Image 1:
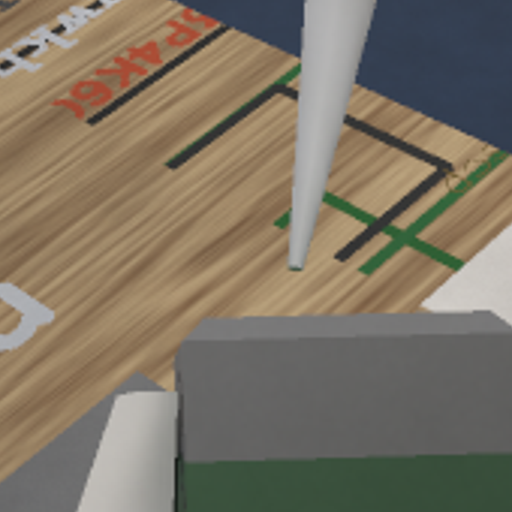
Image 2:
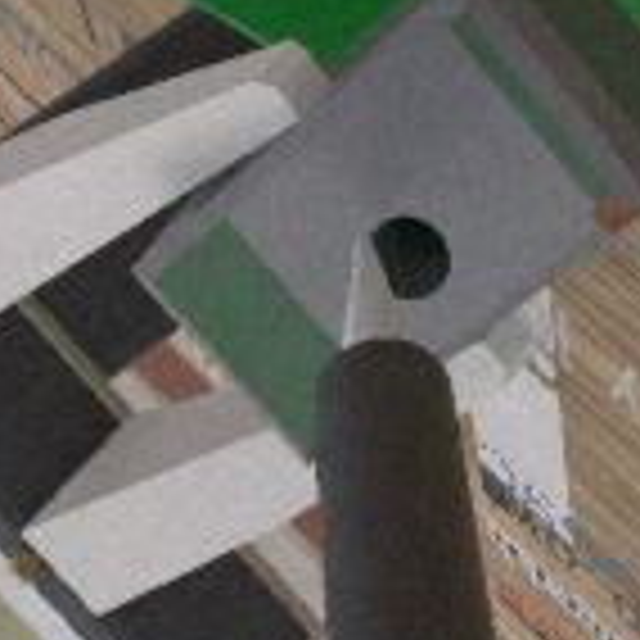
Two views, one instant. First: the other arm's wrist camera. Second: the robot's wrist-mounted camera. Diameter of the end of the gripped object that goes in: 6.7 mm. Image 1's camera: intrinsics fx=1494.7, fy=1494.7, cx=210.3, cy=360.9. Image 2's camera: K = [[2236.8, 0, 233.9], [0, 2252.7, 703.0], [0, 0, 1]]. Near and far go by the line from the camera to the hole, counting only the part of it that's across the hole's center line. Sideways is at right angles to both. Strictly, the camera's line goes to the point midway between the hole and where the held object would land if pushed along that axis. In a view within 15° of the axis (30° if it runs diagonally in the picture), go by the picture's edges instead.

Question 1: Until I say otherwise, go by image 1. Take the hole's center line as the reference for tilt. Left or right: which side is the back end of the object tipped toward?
Right
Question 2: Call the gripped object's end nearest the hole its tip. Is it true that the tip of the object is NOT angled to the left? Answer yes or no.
no
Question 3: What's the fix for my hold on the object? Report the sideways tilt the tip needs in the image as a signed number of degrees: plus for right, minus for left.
11°
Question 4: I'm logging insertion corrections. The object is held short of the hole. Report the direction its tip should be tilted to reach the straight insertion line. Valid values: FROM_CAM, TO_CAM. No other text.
FROM_CAM
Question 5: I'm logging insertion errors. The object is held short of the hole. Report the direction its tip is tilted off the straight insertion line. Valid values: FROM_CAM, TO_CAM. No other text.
TO_CAM
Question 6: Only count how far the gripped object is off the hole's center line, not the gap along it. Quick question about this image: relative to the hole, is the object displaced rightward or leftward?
It's displaced leftward.
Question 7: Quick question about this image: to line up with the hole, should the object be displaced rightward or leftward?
It should be displaced rightward.
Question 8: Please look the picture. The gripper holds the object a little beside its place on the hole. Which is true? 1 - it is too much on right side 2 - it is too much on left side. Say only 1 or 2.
2
